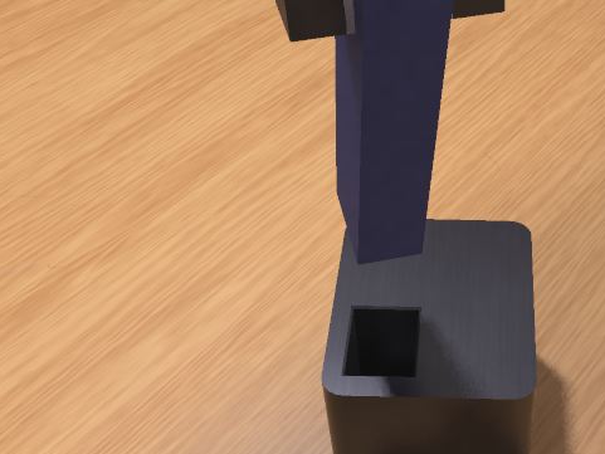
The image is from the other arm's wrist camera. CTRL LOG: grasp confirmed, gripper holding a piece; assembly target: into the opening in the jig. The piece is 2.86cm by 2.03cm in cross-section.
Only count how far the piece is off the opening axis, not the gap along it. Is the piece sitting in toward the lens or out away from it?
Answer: out
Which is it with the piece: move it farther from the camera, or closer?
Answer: Move it closer to the camera, 14 mm.
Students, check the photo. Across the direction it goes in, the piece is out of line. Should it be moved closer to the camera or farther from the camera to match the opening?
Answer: Closer
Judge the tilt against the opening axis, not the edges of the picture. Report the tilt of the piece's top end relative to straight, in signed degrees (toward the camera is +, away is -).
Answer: +13.8°
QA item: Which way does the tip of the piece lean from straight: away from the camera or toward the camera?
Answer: The tip leans 13.8° away from the camera.
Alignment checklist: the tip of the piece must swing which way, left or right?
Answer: right
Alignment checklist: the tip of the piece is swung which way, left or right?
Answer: left
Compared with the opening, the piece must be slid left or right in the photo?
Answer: Left
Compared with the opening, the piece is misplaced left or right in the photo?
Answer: Right
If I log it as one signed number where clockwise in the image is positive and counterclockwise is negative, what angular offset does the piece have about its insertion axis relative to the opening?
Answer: -18.6°
